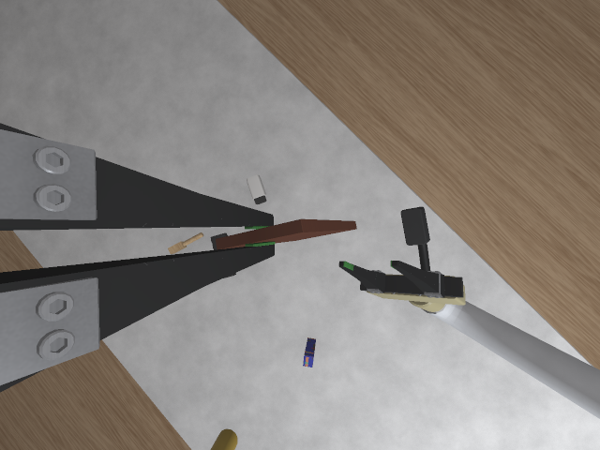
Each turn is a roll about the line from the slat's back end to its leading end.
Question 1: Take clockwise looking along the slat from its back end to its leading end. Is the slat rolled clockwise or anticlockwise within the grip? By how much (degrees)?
9° anticlockwise

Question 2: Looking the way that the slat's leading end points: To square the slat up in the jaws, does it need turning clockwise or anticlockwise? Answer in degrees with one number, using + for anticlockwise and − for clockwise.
-9

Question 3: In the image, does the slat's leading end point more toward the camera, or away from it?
away
